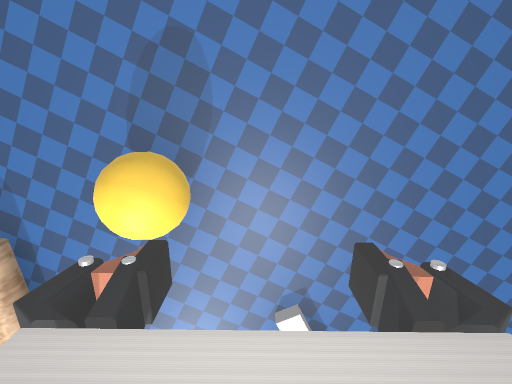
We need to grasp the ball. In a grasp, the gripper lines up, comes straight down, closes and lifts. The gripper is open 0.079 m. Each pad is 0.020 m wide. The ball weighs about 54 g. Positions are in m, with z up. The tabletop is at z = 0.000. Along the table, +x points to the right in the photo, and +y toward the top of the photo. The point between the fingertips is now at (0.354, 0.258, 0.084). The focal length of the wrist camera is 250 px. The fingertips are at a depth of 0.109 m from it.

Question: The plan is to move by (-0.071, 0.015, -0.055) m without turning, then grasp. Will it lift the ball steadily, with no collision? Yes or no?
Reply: Yes
